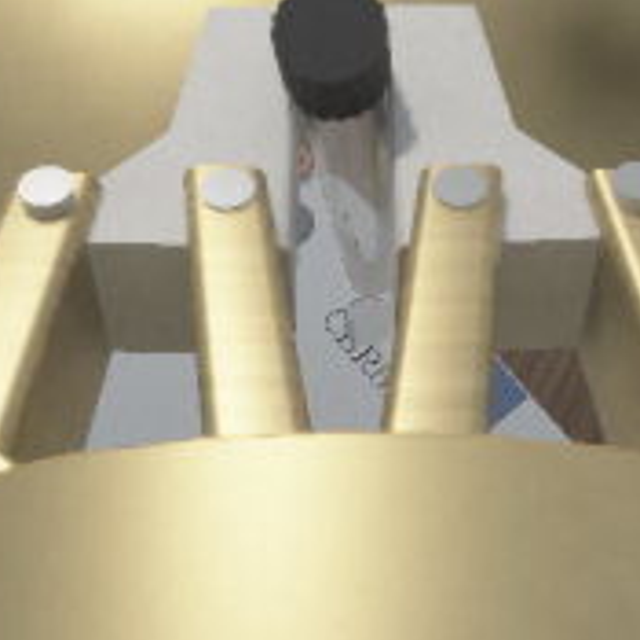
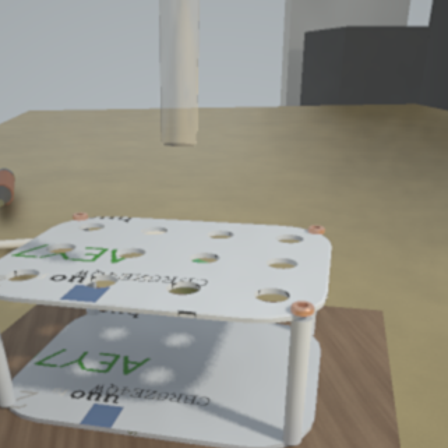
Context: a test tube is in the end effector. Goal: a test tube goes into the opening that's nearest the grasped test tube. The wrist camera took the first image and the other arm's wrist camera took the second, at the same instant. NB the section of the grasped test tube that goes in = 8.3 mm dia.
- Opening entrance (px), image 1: (369, 321)
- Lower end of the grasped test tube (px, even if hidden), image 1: (372, 271)
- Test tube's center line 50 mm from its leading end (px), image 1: (353, 166)
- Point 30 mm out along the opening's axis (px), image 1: (372, 281)
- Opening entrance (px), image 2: (183, 287)
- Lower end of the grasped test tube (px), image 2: (178, 144)
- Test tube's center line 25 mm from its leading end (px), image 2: (179, 16)
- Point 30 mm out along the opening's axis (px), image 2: (178, 169)
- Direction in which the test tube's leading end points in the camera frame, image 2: [-0.04, 0.89, 0.46]
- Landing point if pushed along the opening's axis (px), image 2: (184, 288)
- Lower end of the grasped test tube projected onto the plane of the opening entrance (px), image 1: (368, 319)
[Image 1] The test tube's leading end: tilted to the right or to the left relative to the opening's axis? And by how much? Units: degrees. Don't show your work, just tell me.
Right, 3.6 deg
